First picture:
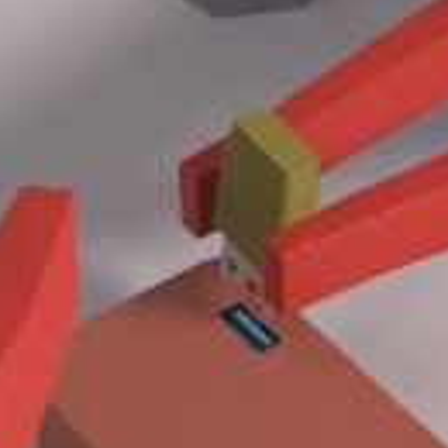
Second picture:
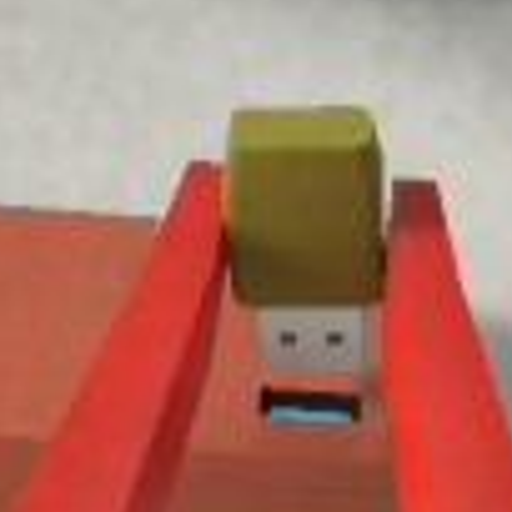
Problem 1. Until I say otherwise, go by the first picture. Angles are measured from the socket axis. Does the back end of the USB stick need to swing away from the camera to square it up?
Yes

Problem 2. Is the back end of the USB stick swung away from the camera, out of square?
No

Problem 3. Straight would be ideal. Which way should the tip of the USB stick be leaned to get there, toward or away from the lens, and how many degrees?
Toward the lens, 2°

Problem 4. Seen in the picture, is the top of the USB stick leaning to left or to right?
right
